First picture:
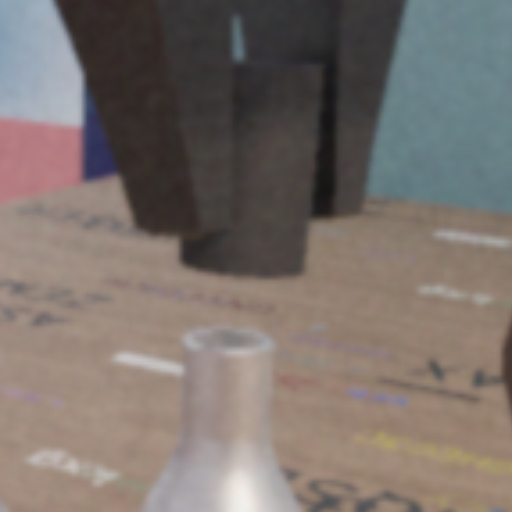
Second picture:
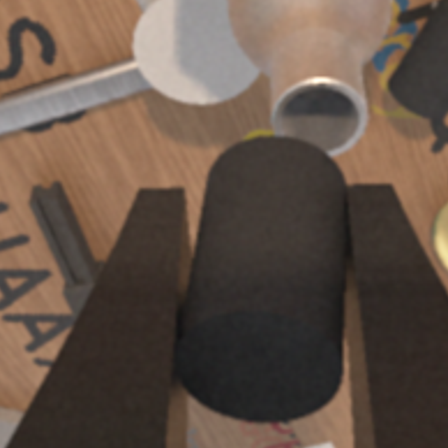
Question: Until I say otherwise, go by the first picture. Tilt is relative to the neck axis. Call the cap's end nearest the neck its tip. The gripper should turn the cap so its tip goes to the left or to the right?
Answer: So the tip goes to the right.

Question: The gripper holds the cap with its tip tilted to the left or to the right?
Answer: The tip is tilted to the left.

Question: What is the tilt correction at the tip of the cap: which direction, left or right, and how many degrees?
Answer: Right, 3°

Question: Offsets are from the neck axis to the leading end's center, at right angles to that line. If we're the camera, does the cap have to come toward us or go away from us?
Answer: toward us

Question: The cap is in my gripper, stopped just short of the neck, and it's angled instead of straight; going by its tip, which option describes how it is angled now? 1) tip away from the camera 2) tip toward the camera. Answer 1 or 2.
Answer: 2

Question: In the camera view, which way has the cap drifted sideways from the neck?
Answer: To the right
